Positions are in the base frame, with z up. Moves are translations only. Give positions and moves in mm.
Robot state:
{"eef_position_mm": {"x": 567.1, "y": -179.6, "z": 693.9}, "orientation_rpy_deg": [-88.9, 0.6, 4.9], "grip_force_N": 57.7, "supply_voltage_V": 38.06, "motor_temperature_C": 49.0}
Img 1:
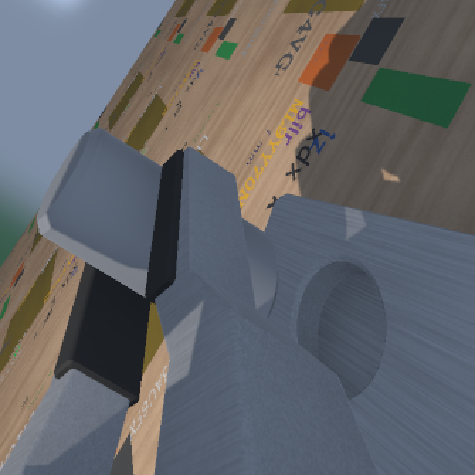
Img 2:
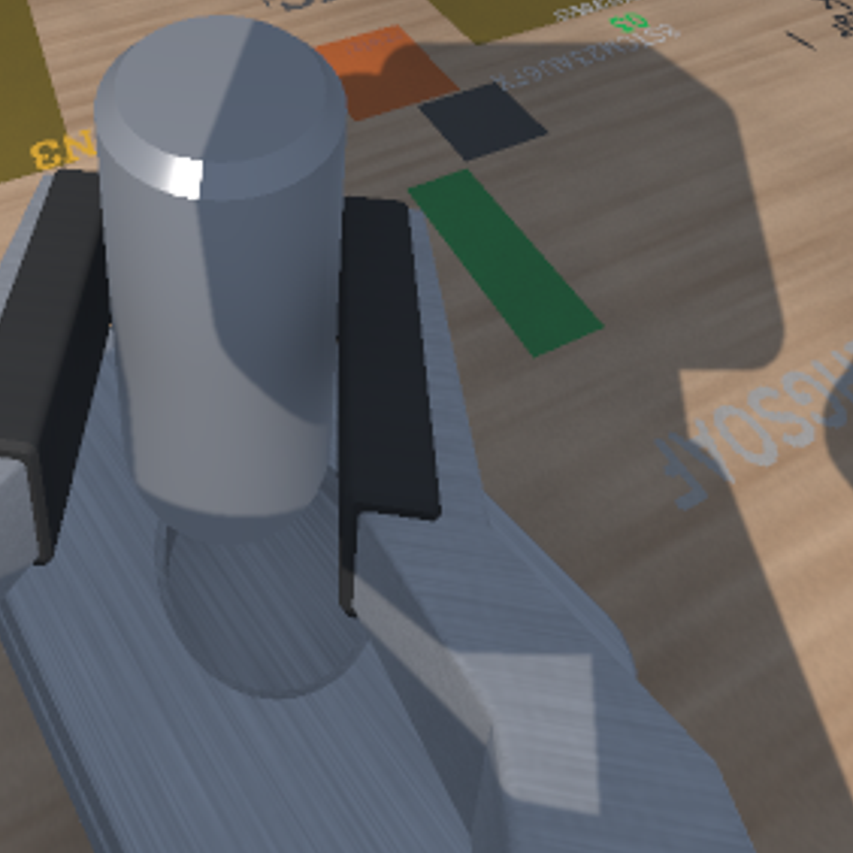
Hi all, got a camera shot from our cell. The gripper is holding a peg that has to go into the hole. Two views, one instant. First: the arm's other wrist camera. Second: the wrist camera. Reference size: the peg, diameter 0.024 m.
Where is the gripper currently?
{"x": 567.1, "y": -179.6, "z": 693.9}
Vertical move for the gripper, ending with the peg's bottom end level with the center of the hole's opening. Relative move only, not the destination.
{"x": 0.0, "y": 0.0, "z": -20.4}
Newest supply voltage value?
38.06 V
